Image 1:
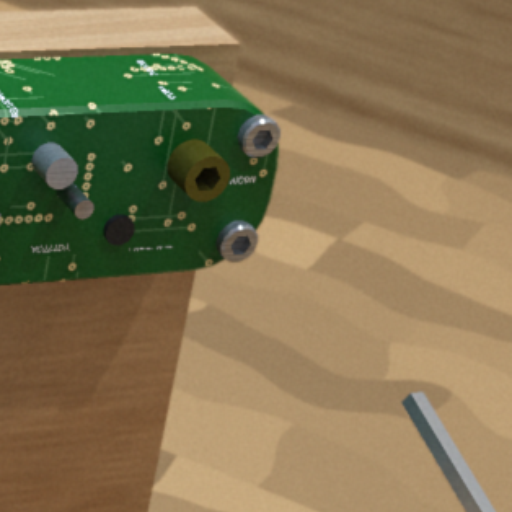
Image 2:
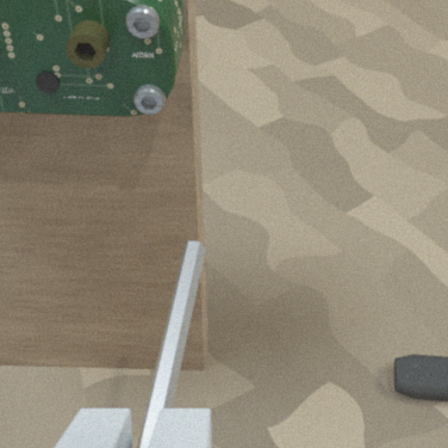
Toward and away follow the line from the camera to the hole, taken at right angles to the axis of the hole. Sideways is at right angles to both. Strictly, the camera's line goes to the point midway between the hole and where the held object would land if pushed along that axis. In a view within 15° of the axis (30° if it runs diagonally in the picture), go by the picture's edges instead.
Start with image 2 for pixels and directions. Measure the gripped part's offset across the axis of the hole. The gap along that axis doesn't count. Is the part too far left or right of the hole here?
right
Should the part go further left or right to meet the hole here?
left
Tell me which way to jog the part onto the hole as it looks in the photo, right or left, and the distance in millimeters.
Left, 28.4 millimeters
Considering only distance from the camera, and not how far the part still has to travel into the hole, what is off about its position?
It is too far from the camera
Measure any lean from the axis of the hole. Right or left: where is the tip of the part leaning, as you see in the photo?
right
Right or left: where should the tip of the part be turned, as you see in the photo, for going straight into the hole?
left
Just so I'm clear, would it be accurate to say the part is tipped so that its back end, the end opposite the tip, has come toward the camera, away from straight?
No
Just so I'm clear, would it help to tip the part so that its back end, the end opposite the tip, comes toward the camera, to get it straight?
Yes
